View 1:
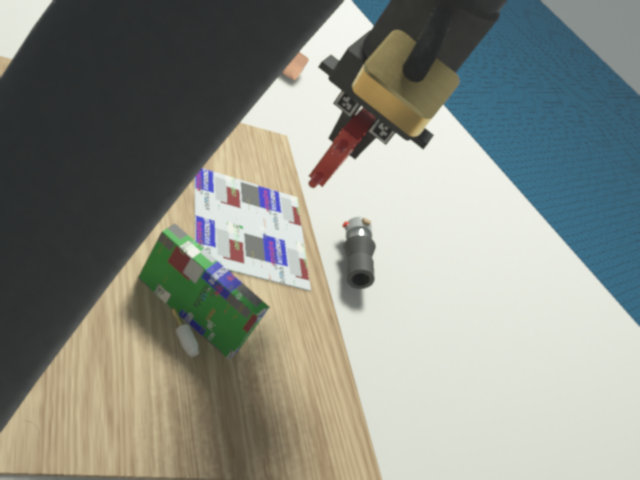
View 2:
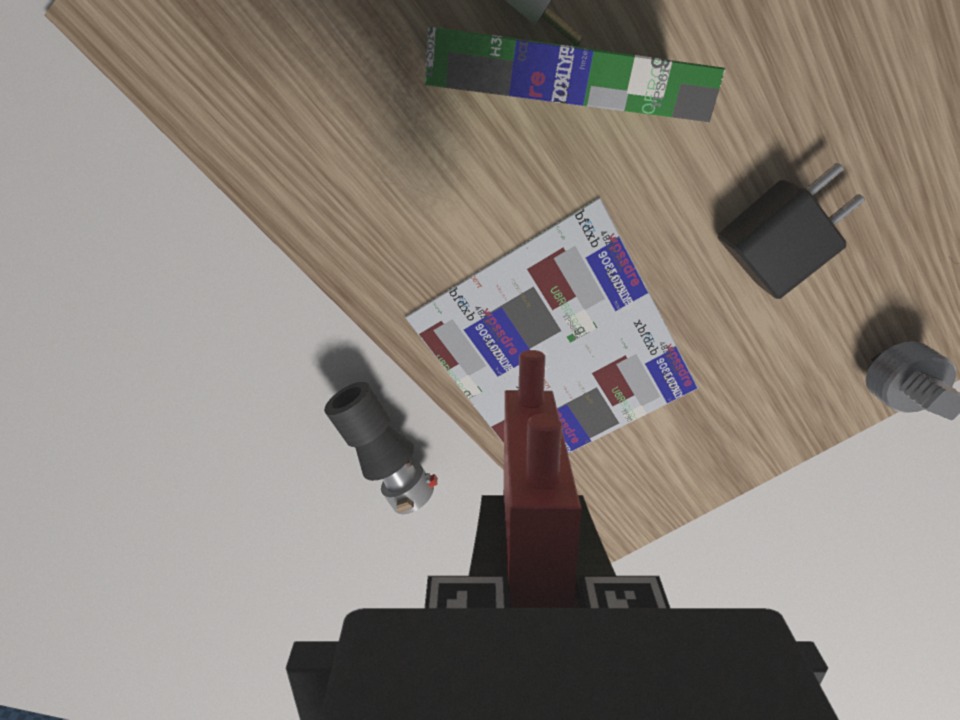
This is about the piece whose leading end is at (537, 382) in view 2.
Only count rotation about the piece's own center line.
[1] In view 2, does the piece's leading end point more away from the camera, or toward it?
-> toward

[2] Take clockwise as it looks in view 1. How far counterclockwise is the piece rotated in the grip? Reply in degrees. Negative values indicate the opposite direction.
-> -1.2
